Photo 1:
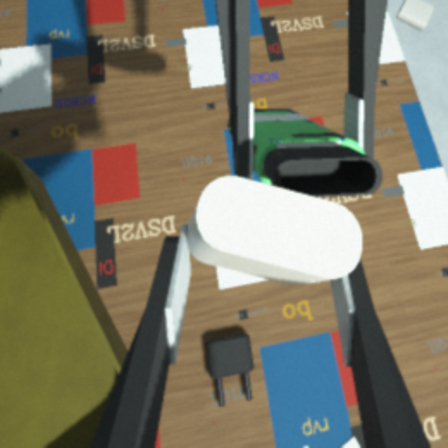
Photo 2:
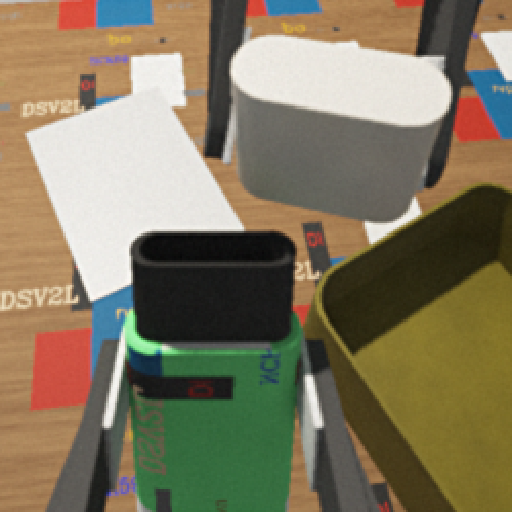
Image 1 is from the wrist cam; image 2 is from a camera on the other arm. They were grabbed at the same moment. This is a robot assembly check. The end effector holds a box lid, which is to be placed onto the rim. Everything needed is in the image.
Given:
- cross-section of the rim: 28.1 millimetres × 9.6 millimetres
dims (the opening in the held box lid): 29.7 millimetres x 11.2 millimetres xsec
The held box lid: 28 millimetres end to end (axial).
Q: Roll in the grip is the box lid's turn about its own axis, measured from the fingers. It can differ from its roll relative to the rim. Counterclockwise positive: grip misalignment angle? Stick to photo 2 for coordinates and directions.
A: -12.0°
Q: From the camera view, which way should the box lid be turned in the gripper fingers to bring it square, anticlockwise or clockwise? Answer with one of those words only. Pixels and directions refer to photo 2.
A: anticlockwise
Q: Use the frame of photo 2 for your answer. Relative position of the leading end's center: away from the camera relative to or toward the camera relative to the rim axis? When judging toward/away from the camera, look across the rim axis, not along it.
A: away
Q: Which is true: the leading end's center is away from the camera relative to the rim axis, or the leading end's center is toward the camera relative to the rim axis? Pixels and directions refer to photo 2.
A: away
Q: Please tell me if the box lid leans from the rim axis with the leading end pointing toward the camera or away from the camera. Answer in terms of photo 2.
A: away
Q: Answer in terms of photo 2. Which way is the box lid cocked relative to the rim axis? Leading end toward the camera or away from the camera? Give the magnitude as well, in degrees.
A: away, 26.2°
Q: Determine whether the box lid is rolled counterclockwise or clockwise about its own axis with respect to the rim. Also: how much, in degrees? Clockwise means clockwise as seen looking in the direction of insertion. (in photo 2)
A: clockwise, 17.2°
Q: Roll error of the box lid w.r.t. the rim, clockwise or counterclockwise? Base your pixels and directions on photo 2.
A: clockwise
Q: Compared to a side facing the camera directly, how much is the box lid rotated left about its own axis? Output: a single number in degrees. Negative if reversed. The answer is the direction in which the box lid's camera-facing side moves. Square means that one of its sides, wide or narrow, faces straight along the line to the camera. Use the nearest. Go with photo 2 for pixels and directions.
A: +2.9
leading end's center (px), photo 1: (253, 243)
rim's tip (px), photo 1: (329, 177)
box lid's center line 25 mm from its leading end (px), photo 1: (276, 228)
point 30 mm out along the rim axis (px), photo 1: (374, 215)
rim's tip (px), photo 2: (212, 247)
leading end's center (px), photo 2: (322, 180)
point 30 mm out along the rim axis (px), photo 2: (212, 82)
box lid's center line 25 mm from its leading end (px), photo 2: (335, 92)
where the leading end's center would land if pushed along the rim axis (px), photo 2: (320, 203)
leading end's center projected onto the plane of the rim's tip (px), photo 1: (250, 236)
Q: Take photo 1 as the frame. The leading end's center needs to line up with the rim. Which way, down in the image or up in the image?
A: up
